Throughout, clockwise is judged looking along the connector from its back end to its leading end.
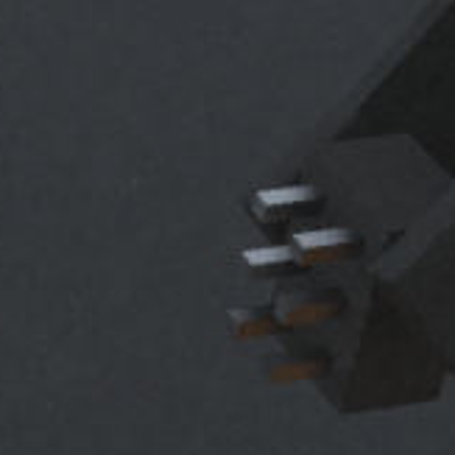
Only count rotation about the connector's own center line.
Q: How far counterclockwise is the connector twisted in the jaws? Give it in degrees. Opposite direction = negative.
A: 18
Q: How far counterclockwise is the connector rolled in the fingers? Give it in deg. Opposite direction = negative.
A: 18
